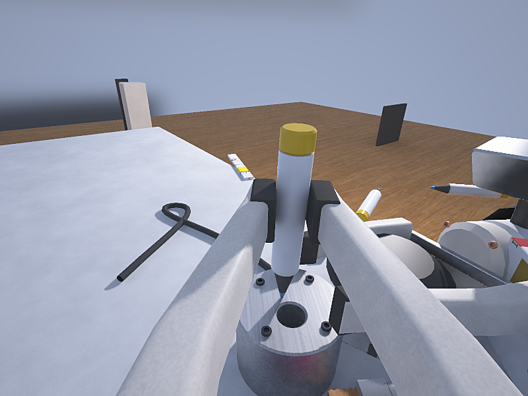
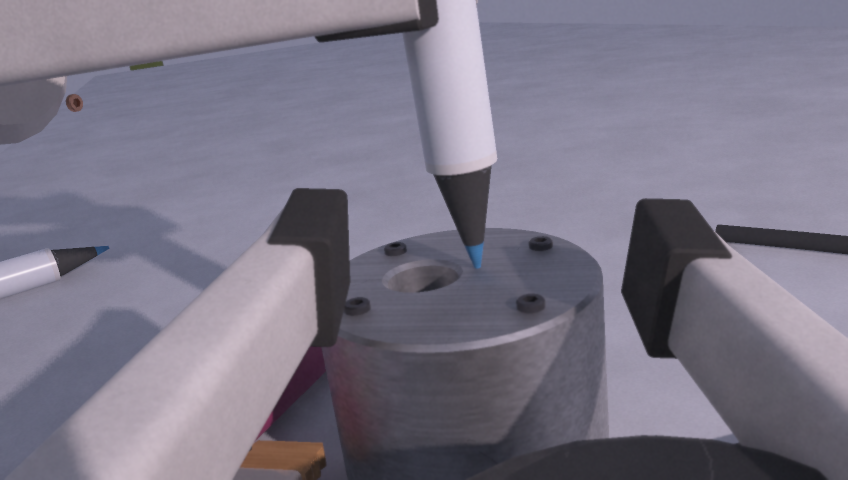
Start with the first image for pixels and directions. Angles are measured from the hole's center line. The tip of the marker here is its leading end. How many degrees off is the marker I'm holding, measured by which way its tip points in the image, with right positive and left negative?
-2°

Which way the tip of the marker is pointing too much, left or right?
It points too much to the left.

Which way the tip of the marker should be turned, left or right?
It should be turned to the right.

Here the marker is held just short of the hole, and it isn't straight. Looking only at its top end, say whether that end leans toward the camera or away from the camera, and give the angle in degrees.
Toward the camera, 2°

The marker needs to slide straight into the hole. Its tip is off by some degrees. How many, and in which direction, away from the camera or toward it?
2 degrees, away from the camera.

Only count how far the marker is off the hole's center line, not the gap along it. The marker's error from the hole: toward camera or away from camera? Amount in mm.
Away from camera, 11 mm.

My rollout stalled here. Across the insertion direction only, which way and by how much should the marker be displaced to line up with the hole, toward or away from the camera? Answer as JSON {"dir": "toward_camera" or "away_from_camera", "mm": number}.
{"dir": "toward_camera", "mm": 11}

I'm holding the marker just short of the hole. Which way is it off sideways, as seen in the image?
Left.

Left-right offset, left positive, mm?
6 mm

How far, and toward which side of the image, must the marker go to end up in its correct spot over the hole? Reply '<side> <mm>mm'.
right 6mm
